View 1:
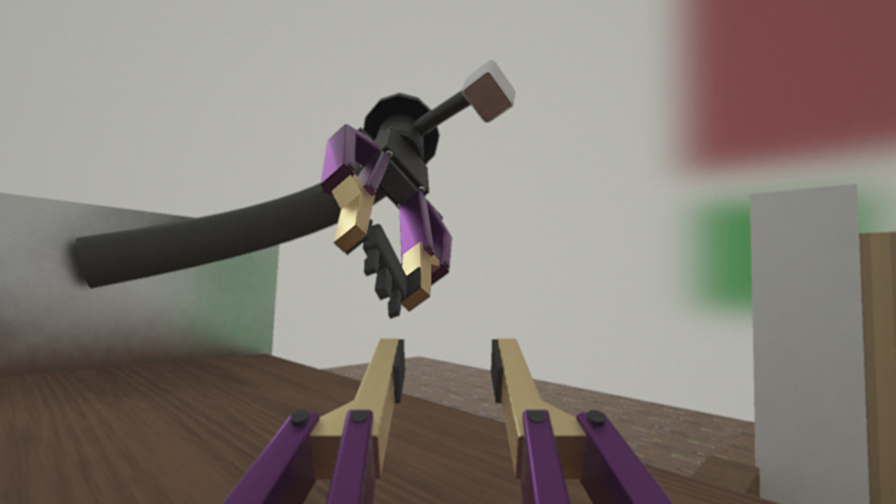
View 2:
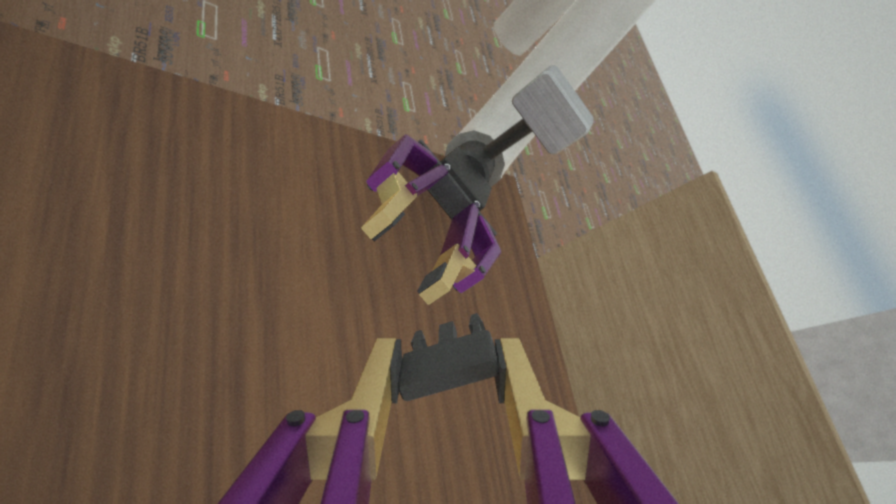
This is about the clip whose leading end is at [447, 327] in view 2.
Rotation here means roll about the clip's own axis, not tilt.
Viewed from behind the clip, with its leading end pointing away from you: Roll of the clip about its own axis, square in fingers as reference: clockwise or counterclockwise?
counterclockwise
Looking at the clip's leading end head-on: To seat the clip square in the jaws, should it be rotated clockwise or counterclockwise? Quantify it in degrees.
18° counterclockwise
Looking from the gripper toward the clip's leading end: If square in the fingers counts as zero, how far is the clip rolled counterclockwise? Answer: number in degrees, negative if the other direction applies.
18
